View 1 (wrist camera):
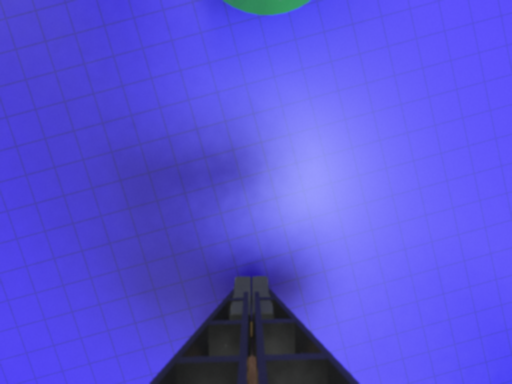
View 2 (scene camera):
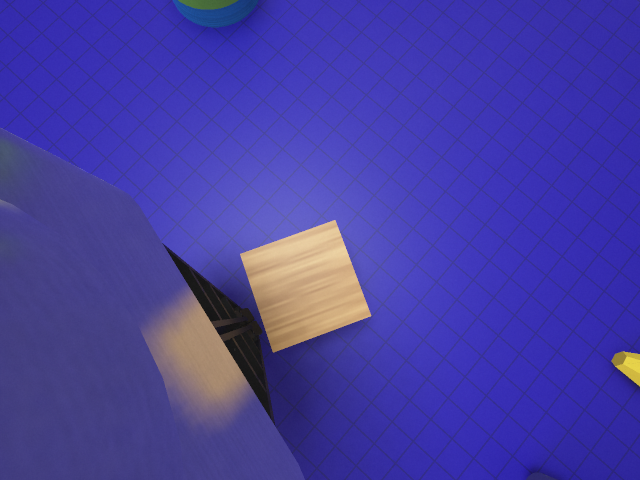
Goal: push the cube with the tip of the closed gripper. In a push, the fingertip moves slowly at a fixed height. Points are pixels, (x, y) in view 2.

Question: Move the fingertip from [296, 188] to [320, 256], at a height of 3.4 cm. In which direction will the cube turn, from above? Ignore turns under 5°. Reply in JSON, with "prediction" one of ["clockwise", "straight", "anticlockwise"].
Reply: {"prediction": "clockwise"}
